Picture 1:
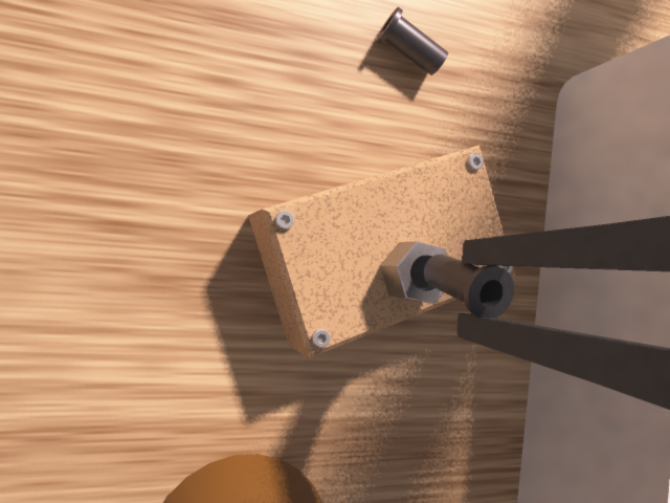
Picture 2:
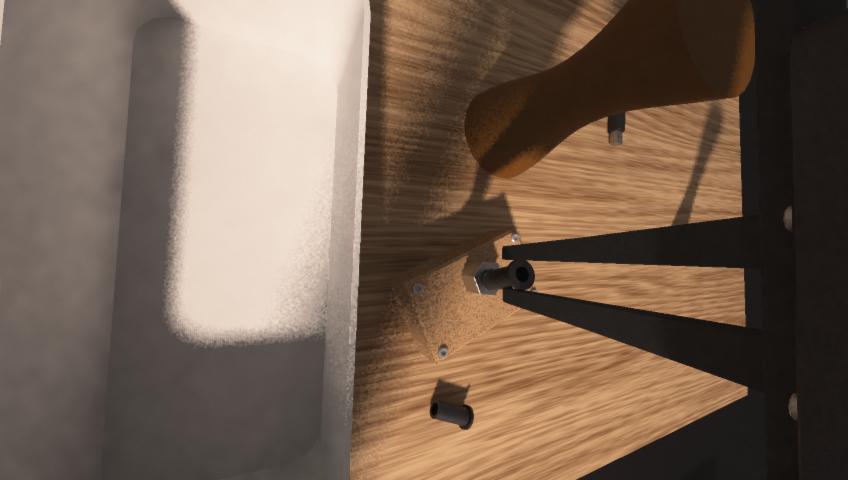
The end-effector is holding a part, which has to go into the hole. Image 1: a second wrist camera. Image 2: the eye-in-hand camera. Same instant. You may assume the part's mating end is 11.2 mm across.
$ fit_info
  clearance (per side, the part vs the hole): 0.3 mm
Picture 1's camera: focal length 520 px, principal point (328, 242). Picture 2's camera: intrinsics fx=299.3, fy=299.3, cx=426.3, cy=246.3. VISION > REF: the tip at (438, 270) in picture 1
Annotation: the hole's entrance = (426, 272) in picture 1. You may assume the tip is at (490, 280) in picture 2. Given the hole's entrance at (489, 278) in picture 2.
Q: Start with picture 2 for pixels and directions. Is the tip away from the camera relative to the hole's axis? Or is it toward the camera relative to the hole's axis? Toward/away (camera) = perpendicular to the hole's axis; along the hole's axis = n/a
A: toward
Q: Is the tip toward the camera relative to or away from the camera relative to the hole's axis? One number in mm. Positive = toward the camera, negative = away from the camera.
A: 2
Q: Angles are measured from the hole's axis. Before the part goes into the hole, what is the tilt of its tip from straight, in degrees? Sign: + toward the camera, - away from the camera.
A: -5°
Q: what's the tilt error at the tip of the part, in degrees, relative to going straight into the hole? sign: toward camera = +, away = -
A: -5°
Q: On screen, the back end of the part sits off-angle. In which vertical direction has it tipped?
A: Up
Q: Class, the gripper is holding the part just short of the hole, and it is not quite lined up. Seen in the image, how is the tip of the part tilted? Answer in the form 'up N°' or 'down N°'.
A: down 11°
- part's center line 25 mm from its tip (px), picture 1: (487, 291)
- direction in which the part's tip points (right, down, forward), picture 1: [-0.34, -0.18, 0.92]
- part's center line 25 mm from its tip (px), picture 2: (519, 274)
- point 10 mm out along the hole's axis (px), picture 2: (500, 279)
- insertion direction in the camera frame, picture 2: [-0.43, 0.02, 0.90]
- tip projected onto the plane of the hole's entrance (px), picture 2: (486, 280)
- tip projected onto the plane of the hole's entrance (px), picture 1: (432, 270)
